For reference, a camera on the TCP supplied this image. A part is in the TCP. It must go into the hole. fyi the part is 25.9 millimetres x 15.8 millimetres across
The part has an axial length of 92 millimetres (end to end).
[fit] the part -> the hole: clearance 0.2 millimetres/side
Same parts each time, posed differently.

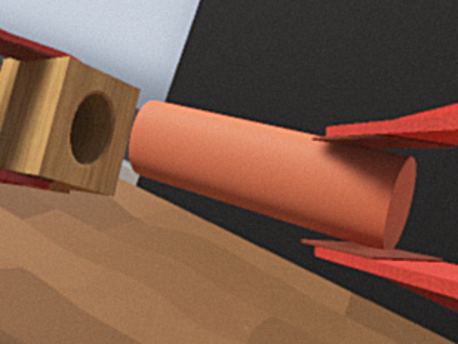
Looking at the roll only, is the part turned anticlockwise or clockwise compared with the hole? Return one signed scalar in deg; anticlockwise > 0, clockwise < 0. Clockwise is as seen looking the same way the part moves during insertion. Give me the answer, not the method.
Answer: 10

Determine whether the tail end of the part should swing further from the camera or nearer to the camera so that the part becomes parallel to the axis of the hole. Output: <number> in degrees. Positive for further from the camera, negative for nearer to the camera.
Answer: -8

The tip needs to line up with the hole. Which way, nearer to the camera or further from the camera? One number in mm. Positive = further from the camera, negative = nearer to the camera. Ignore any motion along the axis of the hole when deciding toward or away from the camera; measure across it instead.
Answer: -8

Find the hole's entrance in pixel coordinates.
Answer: (92, 129)

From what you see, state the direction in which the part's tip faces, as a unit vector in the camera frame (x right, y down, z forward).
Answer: [-0.80, -0.24, 0.56]

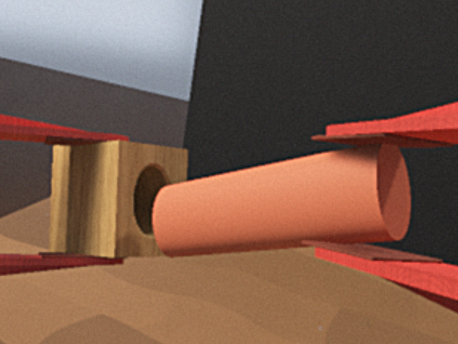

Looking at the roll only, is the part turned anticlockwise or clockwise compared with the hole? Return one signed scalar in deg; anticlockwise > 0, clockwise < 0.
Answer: 0

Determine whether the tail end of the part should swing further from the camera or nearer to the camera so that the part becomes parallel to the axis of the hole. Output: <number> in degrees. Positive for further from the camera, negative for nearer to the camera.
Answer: -1

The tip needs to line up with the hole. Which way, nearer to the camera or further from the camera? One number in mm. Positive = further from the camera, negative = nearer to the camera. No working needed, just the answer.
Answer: 0

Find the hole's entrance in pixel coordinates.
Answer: (152, 200)

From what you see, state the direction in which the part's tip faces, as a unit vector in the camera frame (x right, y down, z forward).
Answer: [-0.70, 0.12, 0.71]

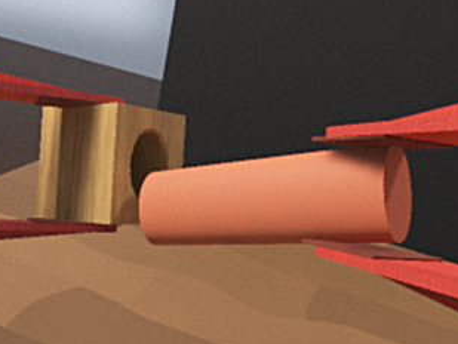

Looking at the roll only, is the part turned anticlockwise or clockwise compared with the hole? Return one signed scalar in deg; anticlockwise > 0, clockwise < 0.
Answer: 0

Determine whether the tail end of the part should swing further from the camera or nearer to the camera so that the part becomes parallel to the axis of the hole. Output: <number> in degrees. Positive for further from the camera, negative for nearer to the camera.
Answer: -2

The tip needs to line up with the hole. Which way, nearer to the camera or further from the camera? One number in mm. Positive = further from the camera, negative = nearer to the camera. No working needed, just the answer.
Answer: 1

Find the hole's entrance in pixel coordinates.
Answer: (149, 167)

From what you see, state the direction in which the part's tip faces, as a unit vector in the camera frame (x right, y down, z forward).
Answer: [-0.76, 0.06, 0.65]

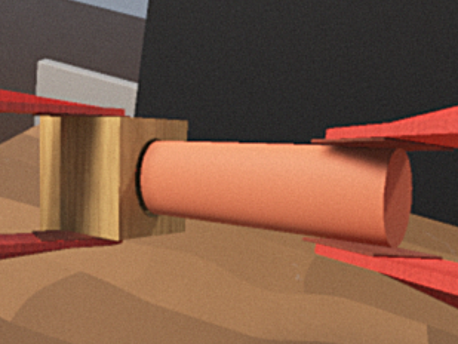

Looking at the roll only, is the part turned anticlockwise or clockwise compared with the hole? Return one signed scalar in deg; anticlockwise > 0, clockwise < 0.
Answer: 0

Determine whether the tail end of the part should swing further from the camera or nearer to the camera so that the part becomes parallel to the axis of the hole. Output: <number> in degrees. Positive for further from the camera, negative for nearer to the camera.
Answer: 0

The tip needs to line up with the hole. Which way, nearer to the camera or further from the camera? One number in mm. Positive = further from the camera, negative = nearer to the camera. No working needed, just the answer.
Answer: 0

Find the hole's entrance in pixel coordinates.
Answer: (154, 178)

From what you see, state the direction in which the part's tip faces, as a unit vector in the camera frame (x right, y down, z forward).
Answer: [-0.75, -0.07, 0.66]

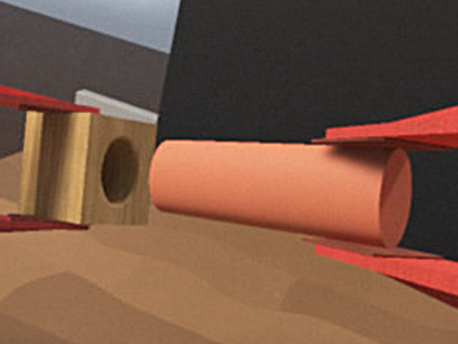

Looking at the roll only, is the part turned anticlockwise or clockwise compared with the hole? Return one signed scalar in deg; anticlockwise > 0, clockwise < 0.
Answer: 0

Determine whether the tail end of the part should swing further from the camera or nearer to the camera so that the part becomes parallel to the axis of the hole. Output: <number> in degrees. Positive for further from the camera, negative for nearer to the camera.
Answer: 0

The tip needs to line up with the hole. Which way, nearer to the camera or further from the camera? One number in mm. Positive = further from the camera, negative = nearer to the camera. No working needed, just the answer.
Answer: 0

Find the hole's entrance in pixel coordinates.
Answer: (120, 171)

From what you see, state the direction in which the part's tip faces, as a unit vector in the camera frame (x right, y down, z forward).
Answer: [-0.71, -0.08, 0.70]

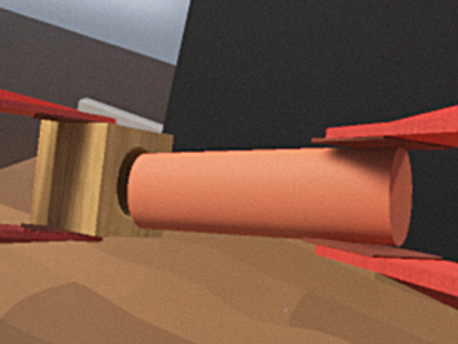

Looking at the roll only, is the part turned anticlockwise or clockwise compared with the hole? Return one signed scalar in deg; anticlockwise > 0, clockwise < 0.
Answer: 1

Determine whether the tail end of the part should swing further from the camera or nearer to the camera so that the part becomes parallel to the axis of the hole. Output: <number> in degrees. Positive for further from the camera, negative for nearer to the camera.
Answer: -8

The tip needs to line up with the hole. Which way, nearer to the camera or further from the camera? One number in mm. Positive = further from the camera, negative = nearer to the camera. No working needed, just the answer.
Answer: 12

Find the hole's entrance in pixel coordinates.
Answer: (135, 183)

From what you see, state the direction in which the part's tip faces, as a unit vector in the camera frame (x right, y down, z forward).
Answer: [-0.81, -0.01, 0.59]

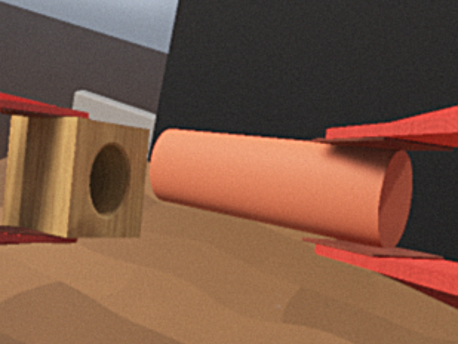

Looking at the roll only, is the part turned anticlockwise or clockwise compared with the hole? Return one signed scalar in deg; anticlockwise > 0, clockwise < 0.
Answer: 0

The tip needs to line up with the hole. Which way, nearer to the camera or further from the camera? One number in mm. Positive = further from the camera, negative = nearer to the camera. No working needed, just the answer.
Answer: -12

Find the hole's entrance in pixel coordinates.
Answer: (110, 180)

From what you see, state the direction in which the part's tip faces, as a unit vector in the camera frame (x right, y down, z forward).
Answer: [-0.71, -0.13, 0.69]

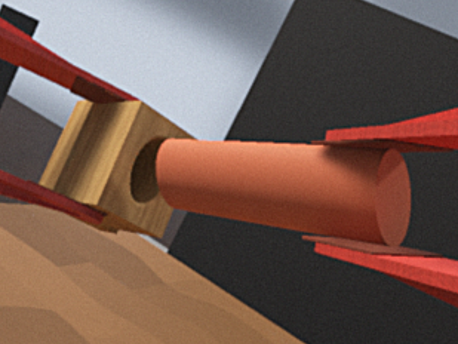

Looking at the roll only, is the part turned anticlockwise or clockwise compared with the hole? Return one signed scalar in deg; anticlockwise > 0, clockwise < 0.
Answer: 40

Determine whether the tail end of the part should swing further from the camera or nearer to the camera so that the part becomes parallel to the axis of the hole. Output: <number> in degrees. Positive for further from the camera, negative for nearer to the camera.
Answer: 0

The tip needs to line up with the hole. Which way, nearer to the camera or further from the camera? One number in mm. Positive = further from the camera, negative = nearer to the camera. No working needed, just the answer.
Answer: -2

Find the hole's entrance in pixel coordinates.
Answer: (152, 170)

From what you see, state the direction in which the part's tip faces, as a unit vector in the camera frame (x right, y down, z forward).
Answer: [-0.68, -0.09, 0.73]
